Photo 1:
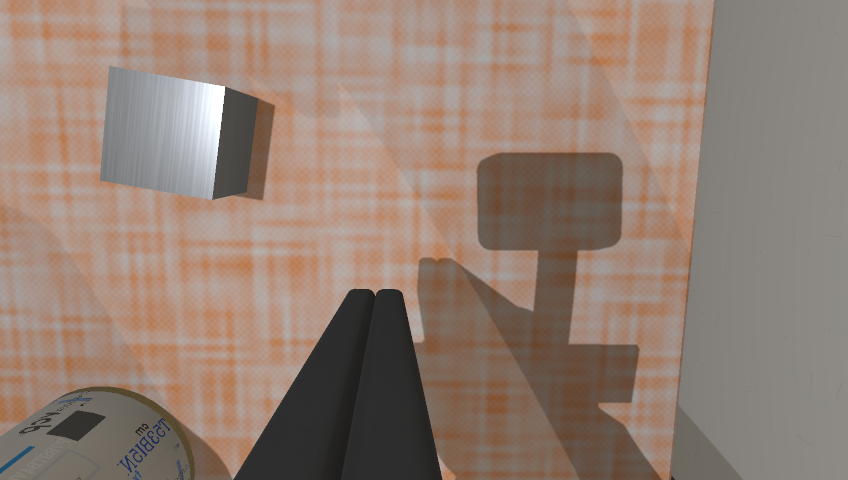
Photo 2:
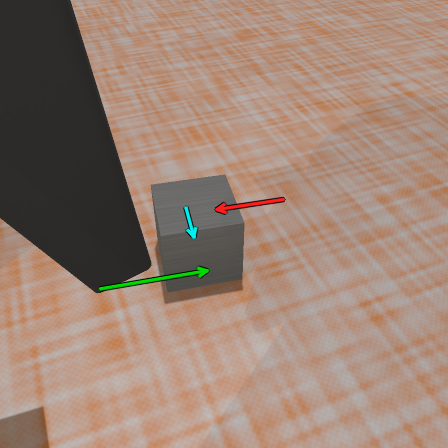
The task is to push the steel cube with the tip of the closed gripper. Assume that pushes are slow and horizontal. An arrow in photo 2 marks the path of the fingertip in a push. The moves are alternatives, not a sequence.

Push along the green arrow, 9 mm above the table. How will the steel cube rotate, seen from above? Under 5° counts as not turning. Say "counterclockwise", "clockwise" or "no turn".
counterclockwise

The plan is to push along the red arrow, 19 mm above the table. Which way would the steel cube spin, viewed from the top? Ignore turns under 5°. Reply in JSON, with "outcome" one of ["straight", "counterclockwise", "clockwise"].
{"outcome": "counterclockwise"}
